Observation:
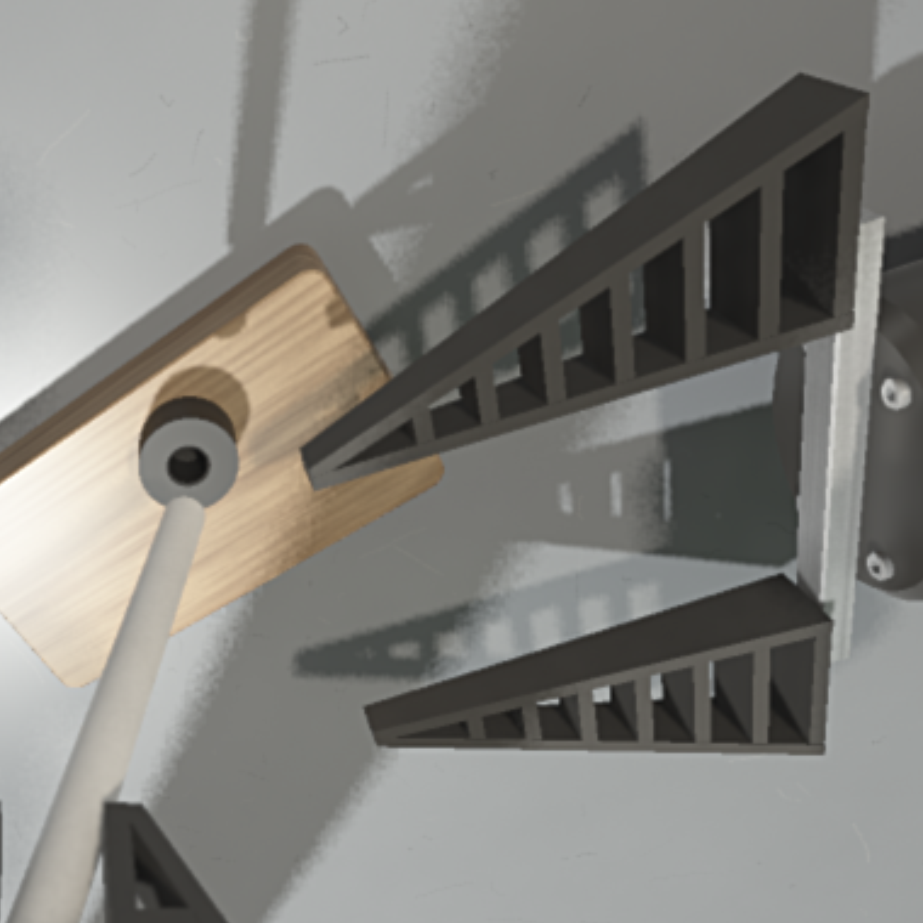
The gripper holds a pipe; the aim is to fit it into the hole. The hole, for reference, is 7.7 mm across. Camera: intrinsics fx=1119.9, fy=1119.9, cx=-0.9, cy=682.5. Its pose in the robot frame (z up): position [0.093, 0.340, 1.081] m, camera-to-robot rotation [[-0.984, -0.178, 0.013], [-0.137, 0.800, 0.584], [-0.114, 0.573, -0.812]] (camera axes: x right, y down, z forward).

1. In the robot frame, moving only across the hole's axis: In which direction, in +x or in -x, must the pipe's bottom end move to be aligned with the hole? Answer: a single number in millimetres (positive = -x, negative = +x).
2.1

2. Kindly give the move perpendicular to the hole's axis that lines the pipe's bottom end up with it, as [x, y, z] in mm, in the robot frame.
[-2.1, 3.2, 0.0]

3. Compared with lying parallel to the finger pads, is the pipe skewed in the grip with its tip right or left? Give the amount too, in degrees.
14° right

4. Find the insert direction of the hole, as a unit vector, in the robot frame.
[0.00, 0.00, -1.00]

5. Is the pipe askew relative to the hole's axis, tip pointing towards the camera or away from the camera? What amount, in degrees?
1° away

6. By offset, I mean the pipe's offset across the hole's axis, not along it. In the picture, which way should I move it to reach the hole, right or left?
right

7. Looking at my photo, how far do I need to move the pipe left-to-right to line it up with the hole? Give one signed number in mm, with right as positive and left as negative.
+1.2 mm

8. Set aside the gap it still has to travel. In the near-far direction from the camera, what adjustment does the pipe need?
Move it farther from the camera.

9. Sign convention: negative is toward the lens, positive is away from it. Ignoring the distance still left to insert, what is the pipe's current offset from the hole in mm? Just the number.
-3.7

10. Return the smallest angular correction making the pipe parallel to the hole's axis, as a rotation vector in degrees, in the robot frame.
[1, -10, 0]

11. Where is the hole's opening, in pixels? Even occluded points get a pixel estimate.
[188, 466]

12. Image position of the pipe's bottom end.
[184, 516]

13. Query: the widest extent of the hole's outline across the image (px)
39

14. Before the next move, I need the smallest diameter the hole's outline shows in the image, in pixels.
35

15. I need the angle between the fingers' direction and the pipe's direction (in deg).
14

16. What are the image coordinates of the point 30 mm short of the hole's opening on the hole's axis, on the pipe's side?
[192, 536]

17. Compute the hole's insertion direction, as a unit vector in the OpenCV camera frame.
[0.11, -0.57, 0.81]

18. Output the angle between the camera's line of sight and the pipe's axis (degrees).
27

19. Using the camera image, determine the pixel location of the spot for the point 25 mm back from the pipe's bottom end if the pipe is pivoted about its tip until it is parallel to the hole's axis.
[187, 587]

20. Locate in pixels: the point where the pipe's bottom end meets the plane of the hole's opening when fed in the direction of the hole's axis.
[181, 449]
